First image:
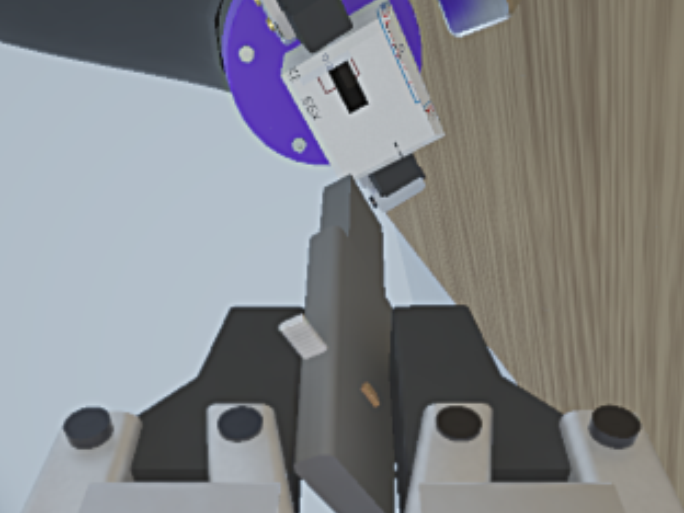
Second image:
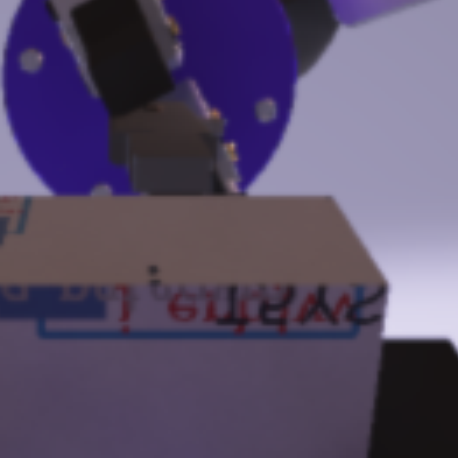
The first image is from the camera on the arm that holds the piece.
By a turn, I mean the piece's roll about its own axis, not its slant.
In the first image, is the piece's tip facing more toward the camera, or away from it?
away

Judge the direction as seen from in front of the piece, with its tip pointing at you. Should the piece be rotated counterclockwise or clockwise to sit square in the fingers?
counterclockwise
